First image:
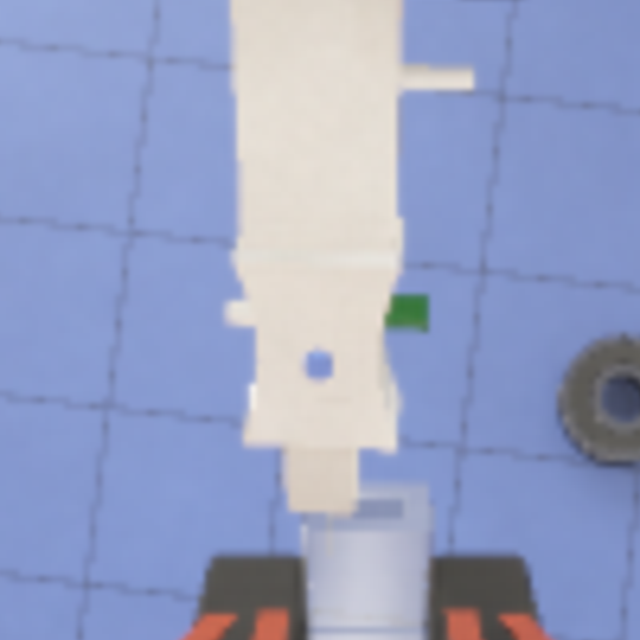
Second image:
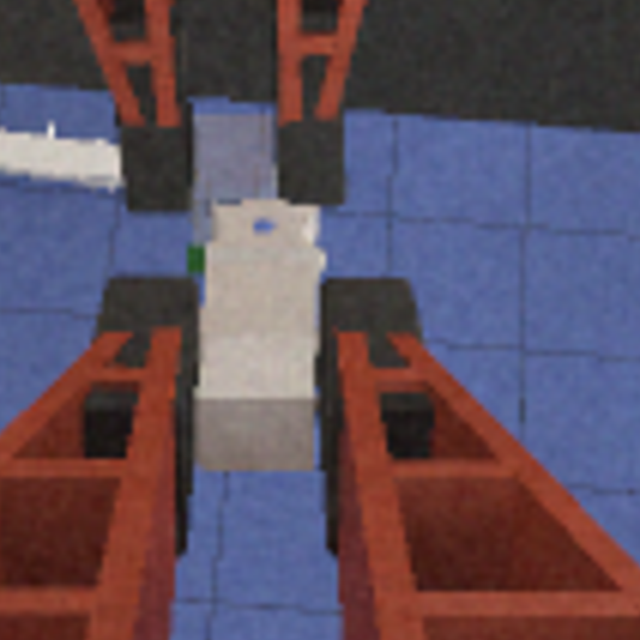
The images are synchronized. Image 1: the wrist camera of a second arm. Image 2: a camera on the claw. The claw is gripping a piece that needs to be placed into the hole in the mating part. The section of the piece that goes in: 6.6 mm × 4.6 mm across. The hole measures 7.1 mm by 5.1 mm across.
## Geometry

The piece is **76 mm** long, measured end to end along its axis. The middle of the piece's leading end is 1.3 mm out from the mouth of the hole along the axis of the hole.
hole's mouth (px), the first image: x=367, y=506
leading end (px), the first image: x=323, y=500
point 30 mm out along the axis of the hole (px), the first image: x=367, y=203
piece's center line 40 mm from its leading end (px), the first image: x=318, y=115
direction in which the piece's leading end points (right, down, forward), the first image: [-0.02, 0.74, 0.67]
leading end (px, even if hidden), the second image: x=264, y=213
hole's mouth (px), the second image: x=234, y=218
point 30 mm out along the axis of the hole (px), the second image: x=232, y=336
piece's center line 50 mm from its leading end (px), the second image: x=259, y=338
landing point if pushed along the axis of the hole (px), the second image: x=264, y=209
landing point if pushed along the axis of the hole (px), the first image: x=323, y=512

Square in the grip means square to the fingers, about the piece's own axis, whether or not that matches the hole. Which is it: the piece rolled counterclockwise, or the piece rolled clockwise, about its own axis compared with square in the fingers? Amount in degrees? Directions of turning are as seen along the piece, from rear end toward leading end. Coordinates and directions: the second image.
Hard to tell from this view: probably between 12° clockwise and 24° counterclockwise. I'd look again from closer, or from another side.

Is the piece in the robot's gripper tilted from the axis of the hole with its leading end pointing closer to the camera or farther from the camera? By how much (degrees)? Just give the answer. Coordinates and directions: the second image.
farther, 13°

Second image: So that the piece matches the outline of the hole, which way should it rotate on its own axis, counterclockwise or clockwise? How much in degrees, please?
Can't tell exactly from this view: somewhere between 11° clockwise and 24° counterclockwise. A closer look or another angle would help.
